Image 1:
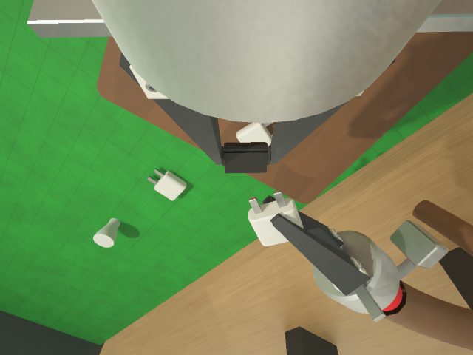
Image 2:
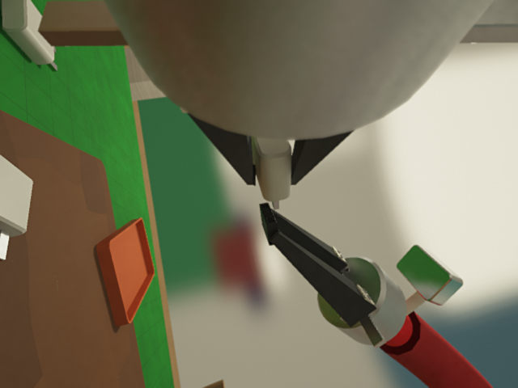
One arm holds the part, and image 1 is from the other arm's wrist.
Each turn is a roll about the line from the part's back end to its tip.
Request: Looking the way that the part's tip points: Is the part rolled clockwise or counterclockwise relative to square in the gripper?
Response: counterclockwise
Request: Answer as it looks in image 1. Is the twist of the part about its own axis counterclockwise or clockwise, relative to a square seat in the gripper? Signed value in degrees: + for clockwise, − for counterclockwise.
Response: 13
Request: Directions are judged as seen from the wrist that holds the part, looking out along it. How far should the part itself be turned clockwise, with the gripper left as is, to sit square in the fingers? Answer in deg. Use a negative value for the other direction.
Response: 13
